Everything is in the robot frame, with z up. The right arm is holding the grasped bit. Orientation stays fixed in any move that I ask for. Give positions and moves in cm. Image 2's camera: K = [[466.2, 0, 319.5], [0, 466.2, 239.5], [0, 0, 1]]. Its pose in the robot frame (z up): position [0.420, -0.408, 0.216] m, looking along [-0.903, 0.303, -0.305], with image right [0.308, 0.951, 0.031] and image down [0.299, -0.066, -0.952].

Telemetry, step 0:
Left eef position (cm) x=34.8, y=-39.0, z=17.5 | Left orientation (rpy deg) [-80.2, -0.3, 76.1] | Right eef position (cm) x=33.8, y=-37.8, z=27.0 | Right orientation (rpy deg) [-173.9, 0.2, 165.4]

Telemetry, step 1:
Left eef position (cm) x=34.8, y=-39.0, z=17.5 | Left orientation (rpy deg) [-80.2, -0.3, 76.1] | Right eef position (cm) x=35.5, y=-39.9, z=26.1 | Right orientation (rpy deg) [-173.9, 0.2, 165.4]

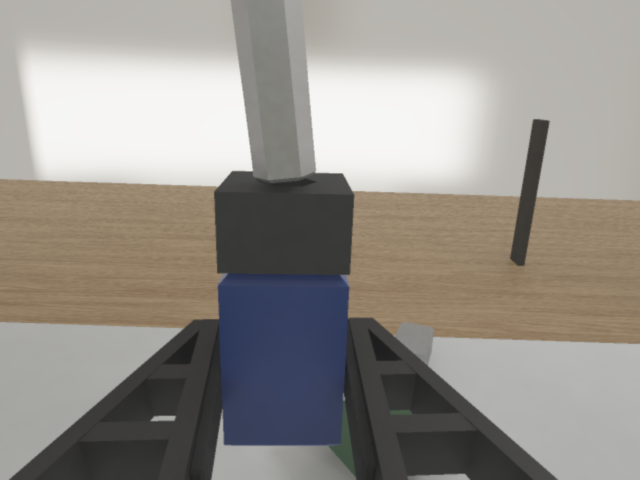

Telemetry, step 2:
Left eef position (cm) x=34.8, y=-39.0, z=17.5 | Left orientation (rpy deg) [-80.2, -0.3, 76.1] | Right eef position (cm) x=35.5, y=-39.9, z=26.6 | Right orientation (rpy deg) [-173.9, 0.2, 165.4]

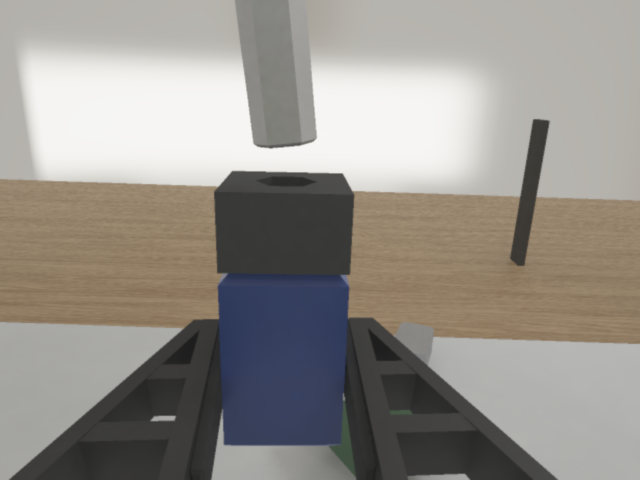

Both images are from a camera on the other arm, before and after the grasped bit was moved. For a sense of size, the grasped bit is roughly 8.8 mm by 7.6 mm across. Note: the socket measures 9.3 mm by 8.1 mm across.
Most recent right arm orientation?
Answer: [-173.9, 0.2, 165.4]
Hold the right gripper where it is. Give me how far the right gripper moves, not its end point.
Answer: x=0.0, y=0.0, z=0.0
